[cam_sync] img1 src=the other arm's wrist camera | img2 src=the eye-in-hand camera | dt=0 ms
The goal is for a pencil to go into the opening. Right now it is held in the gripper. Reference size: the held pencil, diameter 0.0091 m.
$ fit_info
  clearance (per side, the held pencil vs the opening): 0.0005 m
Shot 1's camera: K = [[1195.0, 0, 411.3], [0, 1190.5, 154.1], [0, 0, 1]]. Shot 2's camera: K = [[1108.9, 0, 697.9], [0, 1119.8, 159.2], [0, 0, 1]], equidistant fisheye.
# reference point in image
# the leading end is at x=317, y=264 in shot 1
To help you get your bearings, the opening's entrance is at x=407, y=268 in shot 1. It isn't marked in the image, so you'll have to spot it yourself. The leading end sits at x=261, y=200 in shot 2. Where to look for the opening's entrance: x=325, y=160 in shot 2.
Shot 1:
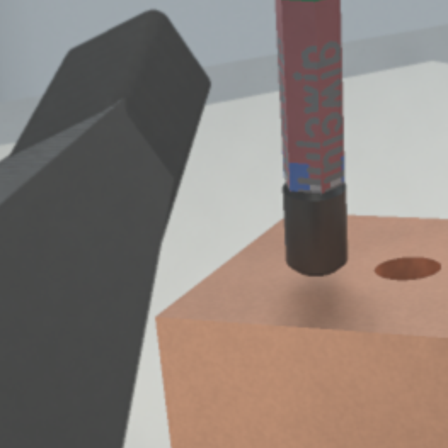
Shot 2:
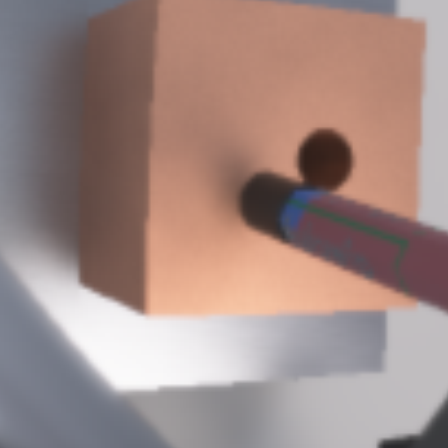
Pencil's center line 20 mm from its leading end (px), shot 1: x=312, y=139
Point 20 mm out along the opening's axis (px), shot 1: x=399, y=138
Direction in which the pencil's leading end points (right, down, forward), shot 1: [0.00, 0.91, 0.41]
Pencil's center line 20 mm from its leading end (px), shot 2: x=331, y=227
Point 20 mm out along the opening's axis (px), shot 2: x=387, y=162
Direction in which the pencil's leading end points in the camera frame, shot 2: [-0.77, -0.15, 0.62]
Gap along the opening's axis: 2 mm
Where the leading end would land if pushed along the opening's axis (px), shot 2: x=256, y=199
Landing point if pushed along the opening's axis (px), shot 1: x=318, y=279

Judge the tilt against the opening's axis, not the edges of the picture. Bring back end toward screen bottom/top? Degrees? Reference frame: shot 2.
Toward screen top, 7.9°

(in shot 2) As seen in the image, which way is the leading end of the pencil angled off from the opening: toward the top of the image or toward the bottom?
top

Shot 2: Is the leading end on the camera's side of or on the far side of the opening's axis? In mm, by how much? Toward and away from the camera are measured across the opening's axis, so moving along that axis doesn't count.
12 mm to the camera's side

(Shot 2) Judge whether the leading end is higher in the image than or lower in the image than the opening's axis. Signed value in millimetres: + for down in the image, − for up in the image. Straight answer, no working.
7

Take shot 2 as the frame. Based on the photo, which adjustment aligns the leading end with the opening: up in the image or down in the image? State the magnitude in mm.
7 mm up

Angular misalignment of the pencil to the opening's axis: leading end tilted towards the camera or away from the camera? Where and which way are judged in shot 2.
Towards

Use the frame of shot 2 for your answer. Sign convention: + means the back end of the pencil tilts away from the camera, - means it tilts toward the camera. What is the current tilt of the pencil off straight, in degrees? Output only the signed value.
+6.3

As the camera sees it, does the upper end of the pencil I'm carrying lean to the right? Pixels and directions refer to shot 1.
Yes
